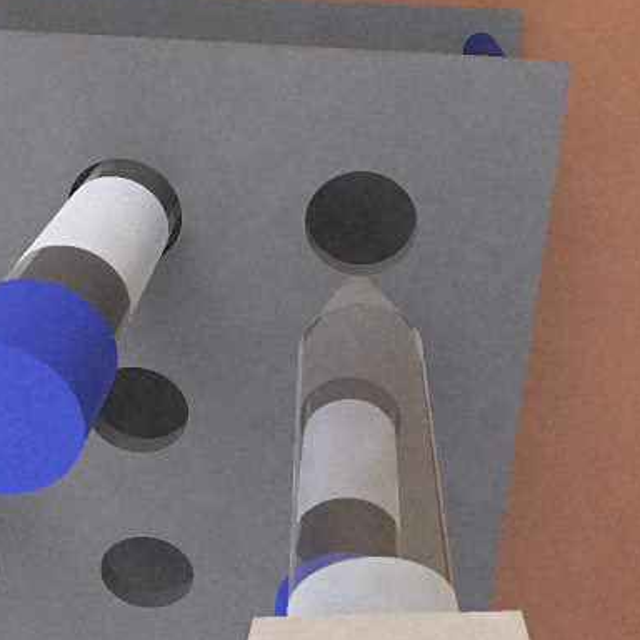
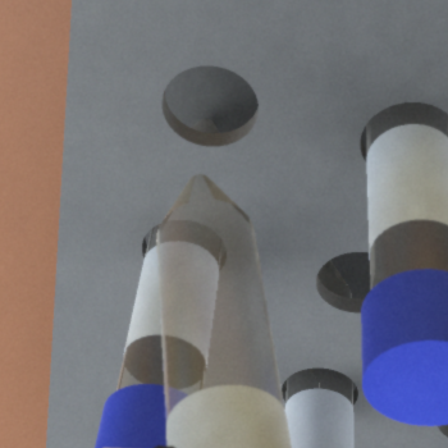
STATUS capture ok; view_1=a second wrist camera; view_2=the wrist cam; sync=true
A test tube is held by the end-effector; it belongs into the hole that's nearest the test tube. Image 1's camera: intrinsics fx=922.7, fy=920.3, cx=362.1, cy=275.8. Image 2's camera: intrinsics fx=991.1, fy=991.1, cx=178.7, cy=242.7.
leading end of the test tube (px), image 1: [357, 287]
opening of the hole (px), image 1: [361, 224]
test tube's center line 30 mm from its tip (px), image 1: [368, 521]
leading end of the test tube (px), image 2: [199, 183]
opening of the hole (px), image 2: [209, 107]
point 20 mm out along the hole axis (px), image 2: [193, 201]
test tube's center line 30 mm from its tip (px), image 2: [219, 364]
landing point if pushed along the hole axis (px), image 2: [212, 109]
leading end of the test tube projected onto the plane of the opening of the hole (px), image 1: [358, 227]

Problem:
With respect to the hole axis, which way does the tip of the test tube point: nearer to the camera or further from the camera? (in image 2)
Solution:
further

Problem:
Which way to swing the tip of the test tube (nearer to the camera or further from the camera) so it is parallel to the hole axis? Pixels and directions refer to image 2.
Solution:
nearer

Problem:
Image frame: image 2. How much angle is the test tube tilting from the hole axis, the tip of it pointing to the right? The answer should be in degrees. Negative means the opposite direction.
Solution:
-10

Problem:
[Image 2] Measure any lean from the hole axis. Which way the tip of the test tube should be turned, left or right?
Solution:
It should be turned to the right.

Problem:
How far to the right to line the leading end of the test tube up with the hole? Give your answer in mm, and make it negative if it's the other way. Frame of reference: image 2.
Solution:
-0.3

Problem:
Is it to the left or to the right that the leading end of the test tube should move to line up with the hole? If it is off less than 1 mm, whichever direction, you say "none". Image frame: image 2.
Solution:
none

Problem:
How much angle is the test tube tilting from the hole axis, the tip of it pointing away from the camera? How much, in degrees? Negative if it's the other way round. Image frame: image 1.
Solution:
-10
